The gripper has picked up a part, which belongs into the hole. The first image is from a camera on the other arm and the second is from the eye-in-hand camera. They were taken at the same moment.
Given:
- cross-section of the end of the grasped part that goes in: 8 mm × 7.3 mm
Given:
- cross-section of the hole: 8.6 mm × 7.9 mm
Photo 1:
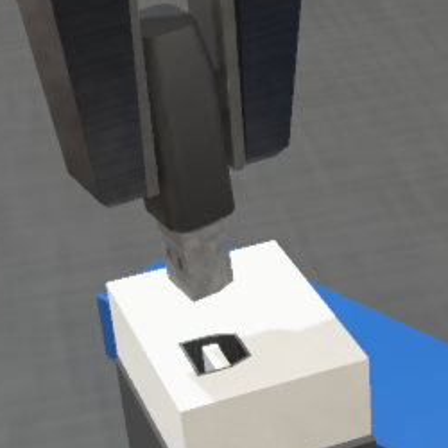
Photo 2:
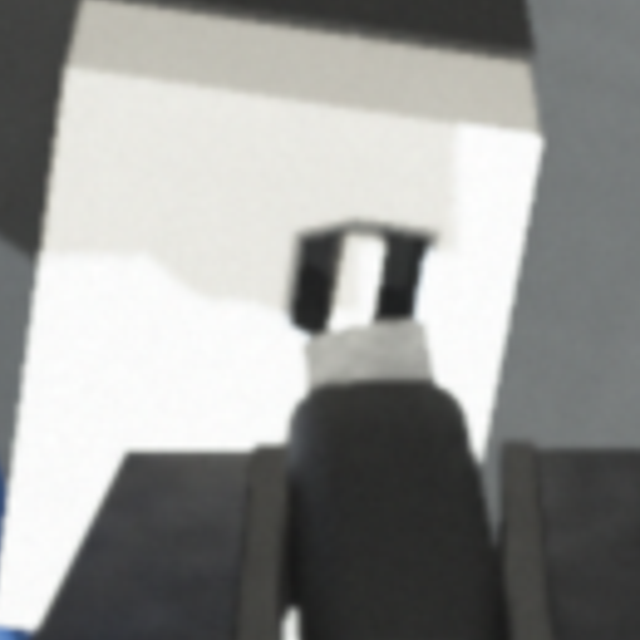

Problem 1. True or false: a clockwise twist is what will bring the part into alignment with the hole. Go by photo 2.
True

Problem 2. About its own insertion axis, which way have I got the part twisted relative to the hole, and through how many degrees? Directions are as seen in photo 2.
Counterclockwise, through 9.2 degrees.

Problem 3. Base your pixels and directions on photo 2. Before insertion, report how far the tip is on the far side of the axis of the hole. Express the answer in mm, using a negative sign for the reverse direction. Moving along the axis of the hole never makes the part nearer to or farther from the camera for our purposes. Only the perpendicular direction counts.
1.0

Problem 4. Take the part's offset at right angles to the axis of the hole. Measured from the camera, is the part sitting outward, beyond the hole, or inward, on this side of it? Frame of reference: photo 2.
Outward

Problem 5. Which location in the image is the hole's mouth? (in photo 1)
(215, 352)

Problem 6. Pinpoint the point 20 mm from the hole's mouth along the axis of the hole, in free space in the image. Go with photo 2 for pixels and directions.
(358, 428)

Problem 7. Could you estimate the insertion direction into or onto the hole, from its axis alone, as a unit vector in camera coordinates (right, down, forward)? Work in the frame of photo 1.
[0.06, 0.81, 0.59]

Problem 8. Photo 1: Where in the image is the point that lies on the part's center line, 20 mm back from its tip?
(181, 158)

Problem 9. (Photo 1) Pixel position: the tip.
(203, 282)

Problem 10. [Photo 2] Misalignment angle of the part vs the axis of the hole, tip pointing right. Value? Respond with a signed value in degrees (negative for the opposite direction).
-3.0

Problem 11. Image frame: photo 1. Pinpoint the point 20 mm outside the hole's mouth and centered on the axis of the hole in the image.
(202, 234)

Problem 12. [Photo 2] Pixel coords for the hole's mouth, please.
(357, 291)

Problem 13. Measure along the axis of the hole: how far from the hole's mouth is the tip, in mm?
11.7 mm

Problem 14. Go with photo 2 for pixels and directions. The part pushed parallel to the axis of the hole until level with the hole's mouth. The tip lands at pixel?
(362, 305)

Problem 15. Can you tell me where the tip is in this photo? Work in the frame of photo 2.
(363, 383)

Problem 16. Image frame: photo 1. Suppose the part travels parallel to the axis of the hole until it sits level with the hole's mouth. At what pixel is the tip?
(210, 349)

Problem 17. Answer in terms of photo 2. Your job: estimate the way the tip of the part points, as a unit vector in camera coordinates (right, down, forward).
[-0.07, -0.39, 0.92]

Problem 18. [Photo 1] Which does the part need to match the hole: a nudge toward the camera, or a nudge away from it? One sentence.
It needs a nudge toward the camera.

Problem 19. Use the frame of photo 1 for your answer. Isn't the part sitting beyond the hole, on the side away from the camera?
Yes
